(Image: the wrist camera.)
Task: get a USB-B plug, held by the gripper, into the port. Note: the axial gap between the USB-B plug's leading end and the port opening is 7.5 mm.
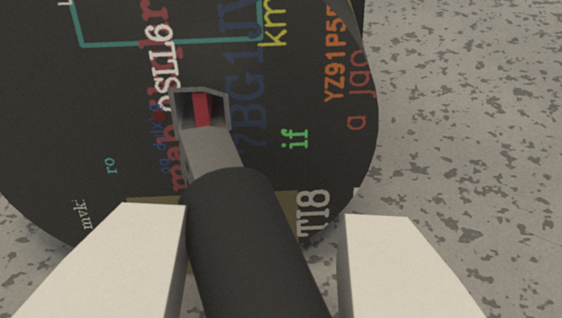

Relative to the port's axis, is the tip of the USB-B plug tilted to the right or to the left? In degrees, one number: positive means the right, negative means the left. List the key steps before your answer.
Tip at (203, 146)
30 mm back along its center line: (263, 308)
If it were straight, that would be at (188, 311)
The difference has a component of 75.4 px to the right
At about 8.73 px/mm, that's 75.4 / 8.73 = 8.6 mm
Its back end leans asin(8.6 / 30) = 17° that way, so its tip points to the left
=> -17
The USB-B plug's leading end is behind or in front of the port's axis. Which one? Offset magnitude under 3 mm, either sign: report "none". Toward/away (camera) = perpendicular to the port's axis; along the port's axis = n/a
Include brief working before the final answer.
Tip at (203, 146), port at (200, 113)
Gap along the axis ≈ 7.5 mm
Pushed straight in, it lands at (206, 117)
Its miss has a component of 3.1 px away from the viewer
Scale that way ≈ 5.12 px/mm
Offset = 3.1 / 5.12 = 0.6 mm
=> none
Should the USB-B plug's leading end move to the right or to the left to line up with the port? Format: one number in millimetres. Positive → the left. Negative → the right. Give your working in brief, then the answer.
Tip at (203, 146), port at (200, 113)
Gap along the axis ≈ 7.5 mm
Pushed straight in, it lands at (206, 117)
Its miss has a component of 5.8 px to the right
Scale that way ≈ 6.35 px/mm
Offset = 5.8 / 6.35 = 0.9 mm
=> 0.9
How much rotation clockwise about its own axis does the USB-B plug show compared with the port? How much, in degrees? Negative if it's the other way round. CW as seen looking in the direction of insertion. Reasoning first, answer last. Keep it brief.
Across its tip, its midline runs from (179, 150) to (227, 142)
Matched to the port, that would run from (179, 151) to (227, 140)
So it's rolled about 4° clockwise
=> 4
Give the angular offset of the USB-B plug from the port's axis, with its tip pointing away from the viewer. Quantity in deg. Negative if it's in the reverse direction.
-1
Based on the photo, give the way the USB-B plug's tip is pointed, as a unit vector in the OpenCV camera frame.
[-0.32, -0.64, 0.69]
